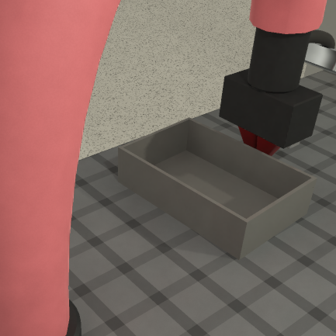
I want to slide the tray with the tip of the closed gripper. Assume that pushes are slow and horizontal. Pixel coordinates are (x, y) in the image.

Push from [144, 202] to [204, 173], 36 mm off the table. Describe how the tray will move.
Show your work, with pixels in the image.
In the image, it goes mostly right.
The center of mass is at [210, 185]. Projected to the push's height, it's at [212, 170].
The push's line passes through the center of mass.
Pushing right, through the center of mass, slides it with almost no turn.
Answer: It slides along with almost no turn.
